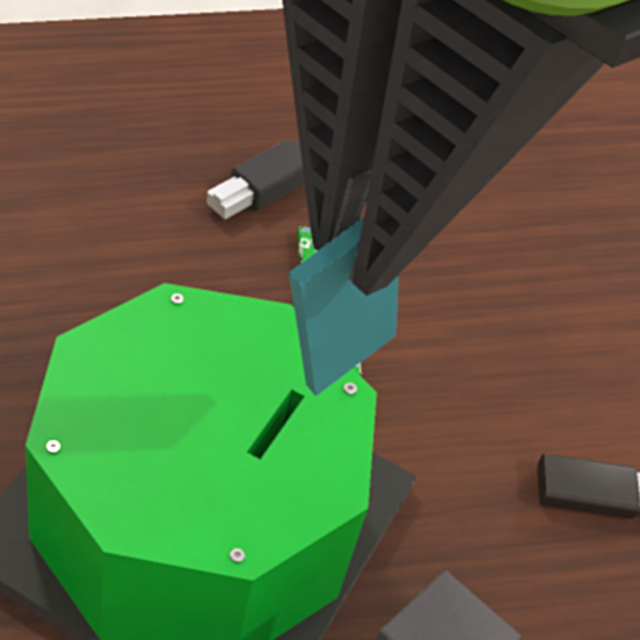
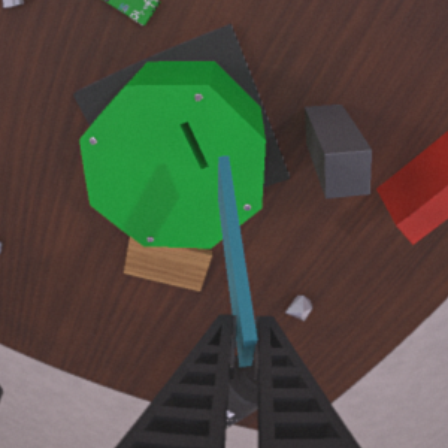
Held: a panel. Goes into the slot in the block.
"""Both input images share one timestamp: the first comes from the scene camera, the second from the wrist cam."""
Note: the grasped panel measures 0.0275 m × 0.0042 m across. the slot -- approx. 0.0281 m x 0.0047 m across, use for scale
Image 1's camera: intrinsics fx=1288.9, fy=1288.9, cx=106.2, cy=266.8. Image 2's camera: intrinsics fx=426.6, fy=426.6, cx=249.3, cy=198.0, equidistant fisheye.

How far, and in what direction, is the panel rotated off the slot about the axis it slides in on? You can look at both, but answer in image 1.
22 degrees clockwise
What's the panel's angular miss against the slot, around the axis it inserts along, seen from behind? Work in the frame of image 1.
22 degrees clockwise
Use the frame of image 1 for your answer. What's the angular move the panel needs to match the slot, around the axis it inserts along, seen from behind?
22 degrees counterclockwise
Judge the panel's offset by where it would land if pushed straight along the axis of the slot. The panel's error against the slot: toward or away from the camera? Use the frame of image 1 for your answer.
Toward
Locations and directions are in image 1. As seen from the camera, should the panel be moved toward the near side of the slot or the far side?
far
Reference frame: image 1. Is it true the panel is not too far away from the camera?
Yes
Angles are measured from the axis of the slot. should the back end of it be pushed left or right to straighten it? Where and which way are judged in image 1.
right
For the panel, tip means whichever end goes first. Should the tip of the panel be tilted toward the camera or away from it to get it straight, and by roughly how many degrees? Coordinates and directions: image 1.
Toward the camera, 20°
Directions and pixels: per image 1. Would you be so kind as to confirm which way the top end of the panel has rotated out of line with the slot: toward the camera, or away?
Toward
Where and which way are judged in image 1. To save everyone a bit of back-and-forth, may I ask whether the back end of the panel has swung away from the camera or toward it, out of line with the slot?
Toward
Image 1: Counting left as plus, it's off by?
-16 mm
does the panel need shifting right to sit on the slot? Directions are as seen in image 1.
no
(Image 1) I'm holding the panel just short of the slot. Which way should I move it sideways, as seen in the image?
Left.
